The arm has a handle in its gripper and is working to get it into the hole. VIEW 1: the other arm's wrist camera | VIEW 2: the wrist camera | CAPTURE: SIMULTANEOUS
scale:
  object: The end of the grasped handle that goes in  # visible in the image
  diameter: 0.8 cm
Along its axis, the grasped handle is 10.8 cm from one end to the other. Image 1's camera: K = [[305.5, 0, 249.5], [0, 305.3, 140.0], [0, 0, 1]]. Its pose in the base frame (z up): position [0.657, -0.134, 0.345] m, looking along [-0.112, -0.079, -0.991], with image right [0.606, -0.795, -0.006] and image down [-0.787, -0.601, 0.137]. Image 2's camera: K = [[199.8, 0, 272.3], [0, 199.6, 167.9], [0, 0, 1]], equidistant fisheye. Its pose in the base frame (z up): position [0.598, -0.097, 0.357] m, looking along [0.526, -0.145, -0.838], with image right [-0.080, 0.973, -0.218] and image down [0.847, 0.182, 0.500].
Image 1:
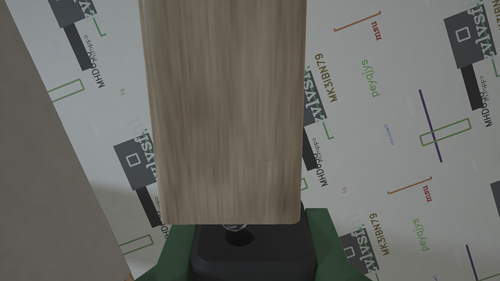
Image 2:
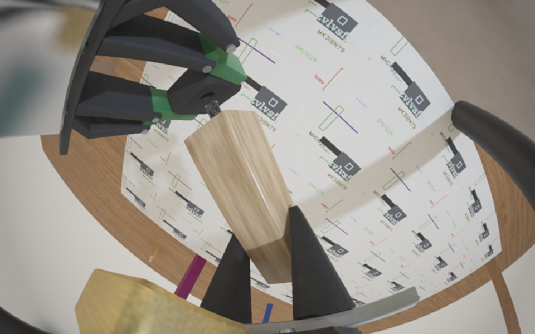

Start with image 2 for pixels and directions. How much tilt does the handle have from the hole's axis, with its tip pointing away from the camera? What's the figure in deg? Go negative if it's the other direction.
0

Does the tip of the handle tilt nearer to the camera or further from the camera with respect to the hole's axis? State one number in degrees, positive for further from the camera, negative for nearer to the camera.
0

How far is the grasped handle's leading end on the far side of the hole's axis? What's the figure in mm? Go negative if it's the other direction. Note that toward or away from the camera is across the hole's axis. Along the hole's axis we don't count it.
-2

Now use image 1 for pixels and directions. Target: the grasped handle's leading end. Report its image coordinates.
[234, 222]

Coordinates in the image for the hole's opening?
[239, 234]

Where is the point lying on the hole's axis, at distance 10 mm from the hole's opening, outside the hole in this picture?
[239, 209]

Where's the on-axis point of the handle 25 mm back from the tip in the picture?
[232, 148]

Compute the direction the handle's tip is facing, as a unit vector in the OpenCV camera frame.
[0.00, 0.89, 0.45]

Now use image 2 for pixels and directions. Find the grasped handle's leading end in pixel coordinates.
[211, 104]

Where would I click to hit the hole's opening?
[207, 96]

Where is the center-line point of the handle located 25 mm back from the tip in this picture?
[228, 143]

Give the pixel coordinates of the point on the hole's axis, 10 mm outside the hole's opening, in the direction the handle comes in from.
[213, 111]

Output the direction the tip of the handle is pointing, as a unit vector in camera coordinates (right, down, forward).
[-0.43, -0.90, -0.04]

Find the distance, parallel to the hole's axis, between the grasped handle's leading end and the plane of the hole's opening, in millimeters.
6 mm

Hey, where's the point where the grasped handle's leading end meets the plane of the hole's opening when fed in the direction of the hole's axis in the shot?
[207, 95]

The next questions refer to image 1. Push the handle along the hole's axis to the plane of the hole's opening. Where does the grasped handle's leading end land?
[235, 237]
